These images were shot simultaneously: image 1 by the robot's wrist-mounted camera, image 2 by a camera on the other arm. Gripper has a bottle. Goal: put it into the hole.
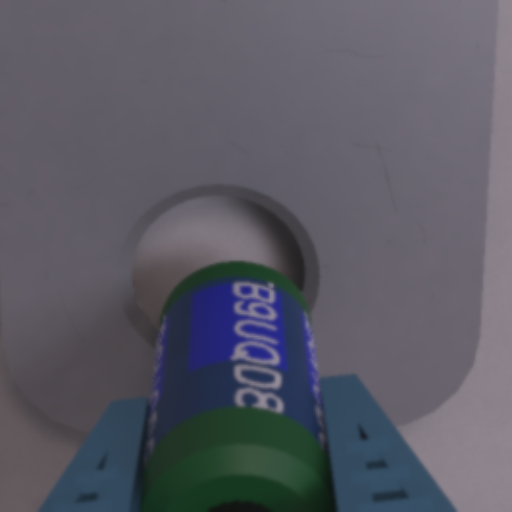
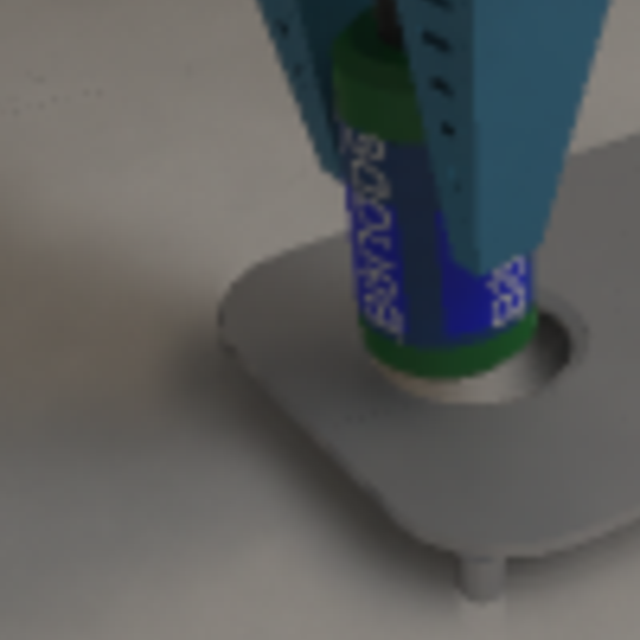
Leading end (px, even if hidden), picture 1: (235, 319)
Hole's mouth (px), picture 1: (218, 278)
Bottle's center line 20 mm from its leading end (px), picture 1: (236, 410)
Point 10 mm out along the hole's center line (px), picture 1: (216, 313)
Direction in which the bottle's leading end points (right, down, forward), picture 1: [-0.06, -0.32, 0.95]
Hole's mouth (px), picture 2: (472, 338)
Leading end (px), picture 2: (449, 336)
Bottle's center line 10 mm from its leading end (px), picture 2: (443, 267)
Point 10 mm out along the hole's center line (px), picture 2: (471, 267)
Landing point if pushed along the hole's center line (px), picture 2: (450, 359)
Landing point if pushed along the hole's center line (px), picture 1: (235, 308)
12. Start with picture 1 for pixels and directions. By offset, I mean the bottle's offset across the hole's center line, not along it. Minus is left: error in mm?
2.5 mm
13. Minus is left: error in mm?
2.5 mm
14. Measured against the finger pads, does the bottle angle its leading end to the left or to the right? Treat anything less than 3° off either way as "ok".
ok
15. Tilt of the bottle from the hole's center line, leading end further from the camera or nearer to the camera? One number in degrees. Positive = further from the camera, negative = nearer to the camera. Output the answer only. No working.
-3
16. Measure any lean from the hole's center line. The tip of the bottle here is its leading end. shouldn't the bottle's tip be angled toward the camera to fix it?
no
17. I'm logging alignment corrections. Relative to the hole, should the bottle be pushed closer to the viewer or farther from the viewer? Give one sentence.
It should be pushed closer to the viewer.
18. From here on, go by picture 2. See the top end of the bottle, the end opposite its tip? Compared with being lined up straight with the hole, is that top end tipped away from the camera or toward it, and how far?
Toward the camera, 3 degrees.
